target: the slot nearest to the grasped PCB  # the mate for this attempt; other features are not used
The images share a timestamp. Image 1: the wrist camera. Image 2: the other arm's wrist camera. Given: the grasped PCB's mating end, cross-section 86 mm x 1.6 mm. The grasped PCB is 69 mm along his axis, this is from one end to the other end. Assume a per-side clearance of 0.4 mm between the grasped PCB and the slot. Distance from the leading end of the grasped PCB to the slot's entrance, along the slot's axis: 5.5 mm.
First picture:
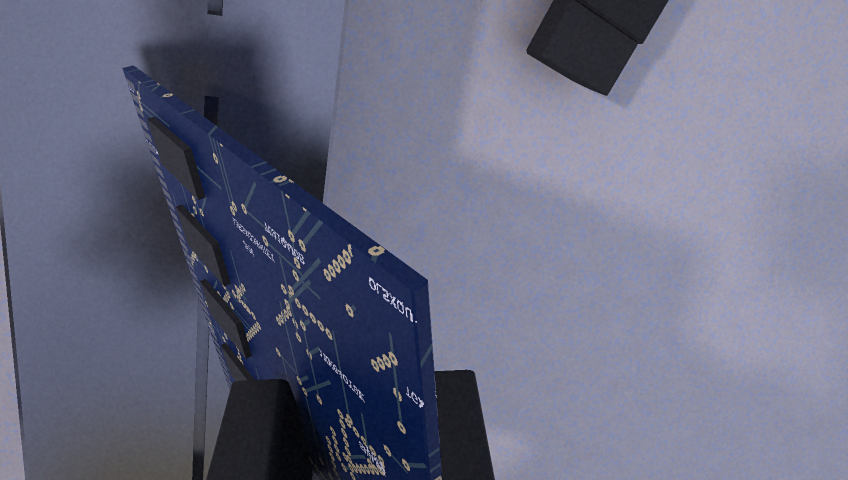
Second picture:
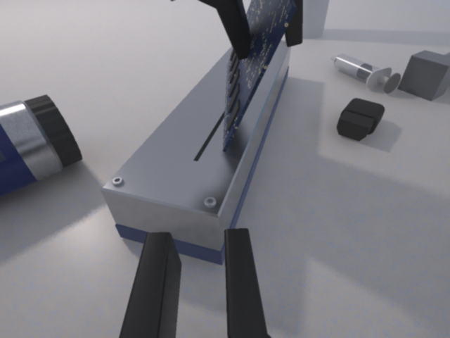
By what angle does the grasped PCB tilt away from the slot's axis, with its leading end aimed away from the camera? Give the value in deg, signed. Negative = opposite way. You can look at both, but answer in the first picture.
-1
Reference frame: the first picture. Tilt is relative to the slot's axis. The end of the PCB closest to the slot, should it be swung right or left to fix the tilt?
It should be swung right.
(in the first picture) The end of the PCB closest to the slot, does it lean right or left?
It leans left.
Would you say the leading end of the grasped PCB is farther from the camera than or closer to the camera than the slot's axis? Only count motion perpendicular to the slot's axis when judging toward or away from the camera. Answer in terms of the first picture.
Closer
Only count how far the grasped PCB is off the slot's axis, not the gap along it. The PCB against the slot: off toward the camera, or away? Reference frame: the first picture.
toward the camera
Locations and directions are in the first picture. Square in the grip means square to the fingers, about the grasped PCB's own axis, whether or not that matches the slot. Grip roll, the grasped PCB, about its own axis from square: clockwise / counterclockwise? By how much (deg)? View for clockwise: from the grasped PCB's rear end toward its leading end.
Counterclockwise, 2°
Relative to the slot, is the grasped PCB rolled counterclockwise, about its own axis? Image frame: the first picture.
Yes
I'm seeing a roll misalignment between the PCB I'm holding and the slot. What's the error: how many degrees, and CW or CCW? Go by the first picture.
17° CCW
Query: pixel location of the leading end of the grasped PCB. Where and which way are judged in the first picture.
x=203, y=297
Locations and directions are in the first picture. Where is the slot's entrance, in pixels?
x=203, y=318
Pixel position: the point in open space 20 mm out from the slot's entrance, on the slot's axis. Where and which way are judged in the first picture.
x=202, y=380
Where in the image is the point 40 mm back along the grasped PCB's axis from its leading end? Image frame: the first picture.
x=312, y=433
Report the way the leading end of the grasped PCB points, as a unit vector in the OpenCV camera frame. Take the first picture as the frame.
[-0.62, -0.40, 0.67]
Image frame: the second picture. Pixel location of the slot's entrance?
x=223, y=116
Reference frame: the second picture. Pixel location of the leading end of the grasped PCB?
x=226, y=101
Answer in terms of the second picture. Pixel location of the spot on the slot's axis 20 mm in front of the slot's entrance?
x=222, y=83
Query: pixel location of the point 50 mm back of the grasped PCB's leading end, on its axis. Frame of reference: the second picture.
x=261, y=17
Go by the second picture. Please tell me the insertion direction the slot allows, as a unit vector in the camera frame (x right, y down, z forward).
[0.01, 0.75, 0.66]
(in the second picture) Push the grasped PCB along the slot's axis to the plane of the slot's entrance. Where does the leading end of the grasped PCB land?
x=226, y=109
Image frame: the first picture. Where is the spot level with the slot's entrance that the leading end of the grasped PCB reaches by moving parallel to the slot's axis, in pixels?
x=203, y=283
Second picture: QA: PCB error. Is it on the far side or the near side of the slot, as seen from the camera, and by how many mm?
Far side, 7 mm
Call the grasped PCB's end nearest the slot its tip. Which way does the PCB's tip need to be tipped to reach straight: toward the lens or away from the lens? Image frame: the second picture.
Toward the lens, by 8°.
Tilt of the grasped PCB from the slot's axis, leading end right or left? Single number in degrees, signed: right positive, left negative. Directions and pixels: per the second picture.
-20
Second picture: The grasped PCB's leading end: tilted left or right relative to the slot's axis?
Left
